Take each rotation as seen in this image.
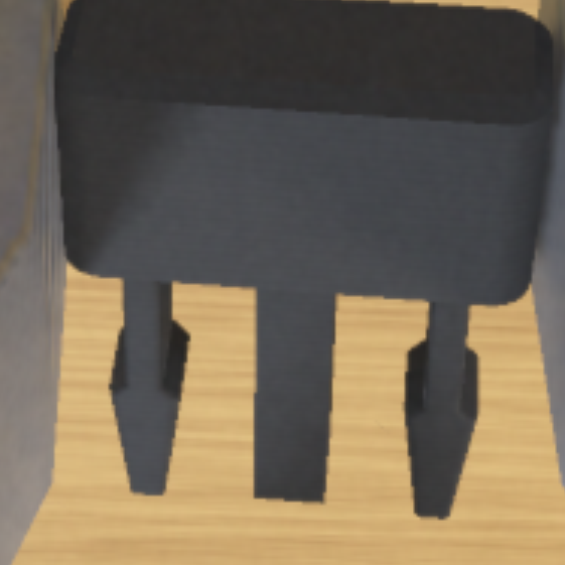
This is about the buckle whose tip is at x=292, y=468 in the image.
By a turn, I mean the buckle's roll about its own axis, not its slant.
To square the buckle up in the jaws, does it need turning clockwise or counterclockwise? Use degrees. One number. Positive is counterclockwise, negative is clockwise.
6
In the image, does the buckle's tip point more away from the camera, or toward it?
away
